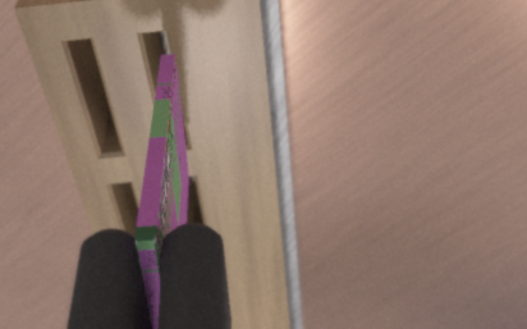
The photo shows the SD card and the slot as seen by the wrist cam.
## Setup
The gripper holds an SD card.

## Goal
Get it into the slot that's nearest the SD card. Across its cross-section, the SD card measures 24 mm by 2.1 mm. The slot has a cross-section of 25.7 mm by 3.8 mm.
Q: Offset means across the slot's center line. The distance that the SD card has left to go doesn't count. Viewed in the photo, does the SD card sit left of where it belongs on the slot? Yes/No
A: No
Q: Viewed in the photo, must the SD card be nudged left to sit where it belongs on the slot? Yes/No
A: Yes
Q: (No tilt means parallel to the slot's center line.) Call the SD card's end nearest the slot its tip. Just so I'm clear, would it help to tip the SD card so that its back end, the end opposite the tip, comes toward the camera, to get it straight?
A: No
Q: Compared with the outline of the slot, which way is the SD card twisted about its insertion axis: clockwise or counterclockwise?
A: It's twisted clockwise.
